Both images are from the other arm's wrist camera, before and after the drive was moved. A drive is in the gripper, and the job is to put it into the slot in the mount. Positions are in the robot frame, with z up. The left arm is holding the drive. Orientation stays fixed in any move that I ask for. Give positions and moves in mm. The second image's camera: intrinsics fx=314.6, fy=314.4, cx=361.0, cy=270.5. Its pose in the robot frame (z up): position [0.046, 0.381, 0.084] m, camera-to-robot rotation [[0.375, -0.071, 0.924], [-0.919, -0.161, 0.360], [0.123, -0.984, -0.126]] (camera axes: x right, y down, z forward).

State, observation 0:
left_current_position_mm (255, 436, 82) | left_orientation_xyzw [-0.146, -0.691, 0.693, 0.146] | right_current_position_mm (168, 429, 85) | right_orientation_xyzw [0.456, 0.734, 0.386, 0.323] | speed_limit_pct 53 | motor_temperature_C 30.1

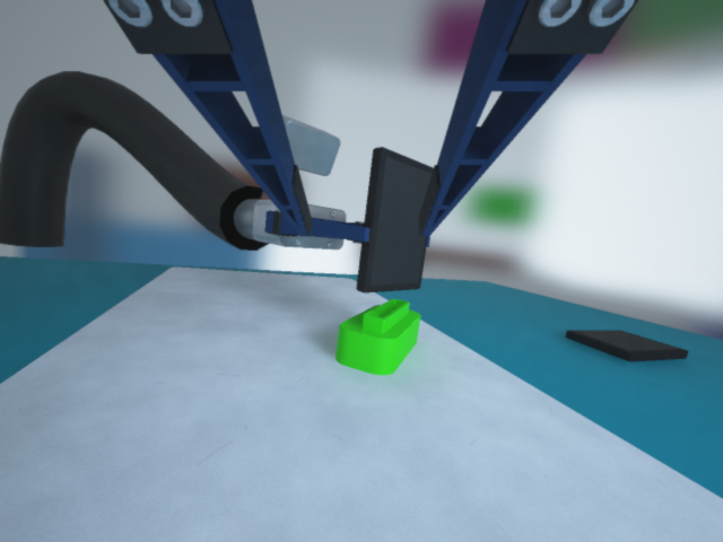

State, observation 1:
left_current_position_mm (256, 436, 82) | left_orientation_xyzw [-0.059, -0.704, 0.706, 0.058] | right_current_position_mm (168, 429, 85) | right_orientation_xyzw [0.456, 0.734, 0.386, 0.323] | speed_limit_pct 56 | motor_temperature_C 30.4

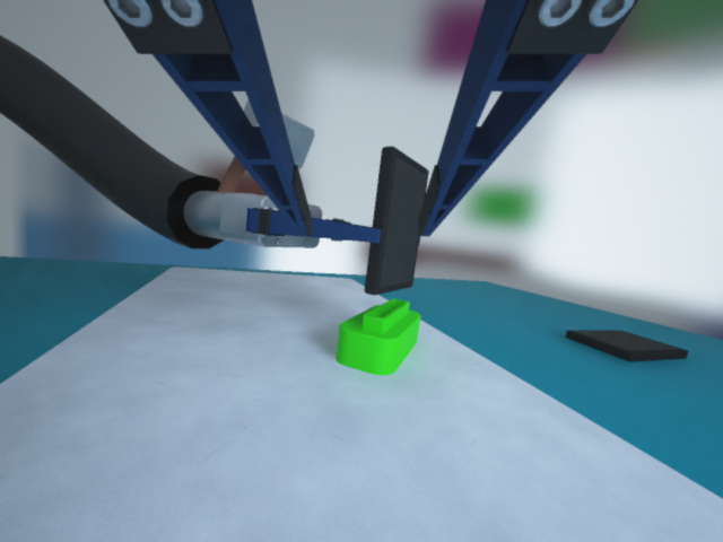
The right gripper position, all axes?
(168, 429, 85)

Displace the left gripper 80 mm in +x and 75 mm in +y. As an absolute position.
(336, 511, 82)
